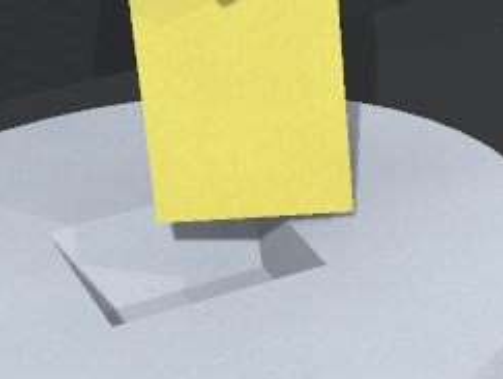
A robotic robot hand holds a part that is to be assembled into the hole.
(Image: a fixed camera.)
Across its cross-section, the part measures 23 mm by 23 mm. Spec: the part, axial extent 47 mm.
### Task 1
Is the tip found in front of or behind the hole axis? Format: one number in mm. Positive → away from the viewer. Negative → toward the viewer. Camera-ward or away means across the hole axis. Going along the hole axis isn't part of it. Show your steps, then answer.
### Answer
Tip at (255, 181), hole at (184, 248)
Gap along the axis ≈ 1.8 mm
Pushed straight in, it lands at (258, 194)
Its miss has a component of 42.8 px away from the viewer
Scale that way ≈ 3.82 px/mm
Offset = 42.8 / 3.82 = 11.2 mm
=> +11.2

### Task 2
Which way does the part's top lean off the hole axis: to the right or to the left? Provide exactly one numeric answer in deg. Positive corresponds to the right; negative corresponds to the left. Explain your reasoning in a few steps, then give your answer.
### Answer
Tip at (255, 181)
20 mm back along its center line: (240, 22)
If it were straight, that would be at (231, 28)
The difference has a component of 10.1 px to the right
At about 8.58 px/mm, that's 10.1 / 8.58 = 1.2 mm
Its top leans asin(1.2 / 20) = 3° that way, so its tip points to the left
=> +3

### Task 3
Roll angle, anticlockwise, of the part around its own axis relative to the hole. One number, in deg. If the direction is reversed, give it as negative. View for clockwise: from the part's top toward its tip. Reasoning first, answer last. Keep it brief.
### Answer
Across its tip, its midline runs from (161, 187) to (349, 176)
Matched to the hole, that would run from (165, 198) to (342, 165)
So it's rolled about 20° clockwise
=> -20

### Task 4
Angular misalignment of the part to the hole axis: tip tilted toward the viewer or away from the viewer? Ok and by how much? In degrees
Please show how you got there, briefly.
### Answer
Tip at (255, 181)
20 mm back along its center line: (240, 22)
If it were straight, that would be at (231, 28)
The difference has a component of 5.7 px away from the viewer
At about 3.3 px/mm, that's 5.7 / 3.3 = 1.7 mm
Its top leans asin(1.7 / 20) = 5° that way, so its tip points toward the viewer
=> toward, 5 degrees

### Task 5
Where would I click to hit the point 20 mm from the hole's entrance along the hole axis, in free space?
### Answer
(155, 92)

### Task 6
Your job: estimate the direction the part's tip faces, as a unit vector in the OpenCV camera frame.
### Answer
[0.00, 0.86, 0.51]

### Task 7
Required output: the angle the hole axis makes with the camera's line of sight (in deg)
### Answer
62 degrees
